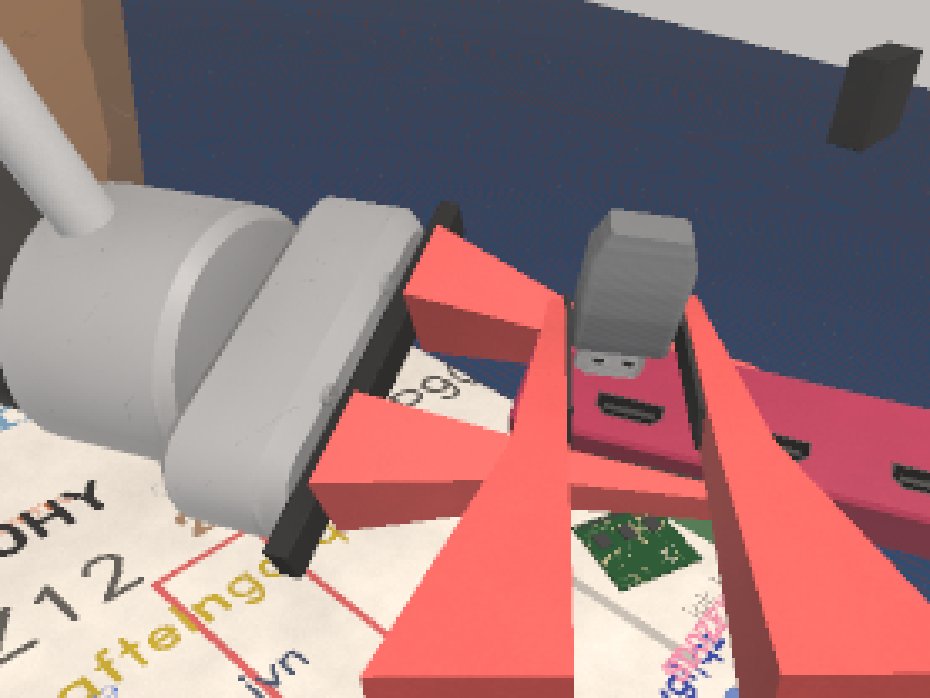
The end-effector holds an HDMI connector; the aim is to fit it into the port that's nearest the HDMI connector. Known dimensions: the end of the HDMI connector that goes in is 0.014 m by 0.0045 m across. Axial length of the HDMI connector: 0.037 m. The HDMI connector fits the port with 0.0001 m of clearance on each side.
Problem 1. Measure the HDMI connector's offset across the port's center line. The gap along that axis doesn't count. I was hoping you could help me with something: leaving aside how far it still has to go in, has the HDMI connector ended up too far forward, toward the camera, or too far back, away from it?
back
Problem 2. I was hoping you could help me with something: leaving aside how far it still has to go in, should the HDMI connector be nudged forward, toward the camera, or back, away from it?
forward
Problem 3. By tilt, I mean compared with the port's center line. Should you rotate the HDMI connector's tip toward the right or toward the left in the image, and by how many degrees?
Toward the right, 8°
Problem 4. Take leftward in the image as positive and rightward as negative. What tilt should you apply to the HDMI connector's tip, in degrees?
-8°
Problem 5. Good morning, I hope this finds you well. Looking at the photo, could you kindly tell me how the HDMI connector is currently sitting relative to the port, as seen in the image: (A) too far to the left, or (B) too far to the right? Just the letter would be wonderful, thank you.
A
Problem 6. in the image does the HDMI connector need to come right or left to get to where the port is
right
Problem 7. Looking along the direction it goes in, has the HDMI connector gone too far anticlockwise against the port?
Yes
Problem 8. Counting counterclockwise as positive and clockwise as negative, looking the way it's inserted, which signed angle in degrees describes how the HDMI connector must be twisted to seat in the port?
-16°
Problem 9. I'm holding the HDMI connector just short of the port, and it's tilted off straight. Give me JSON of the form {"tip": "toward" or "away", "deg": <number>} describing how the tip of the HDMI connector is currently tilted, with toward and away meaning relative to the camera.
{"tip": "toward", "deg": 12}
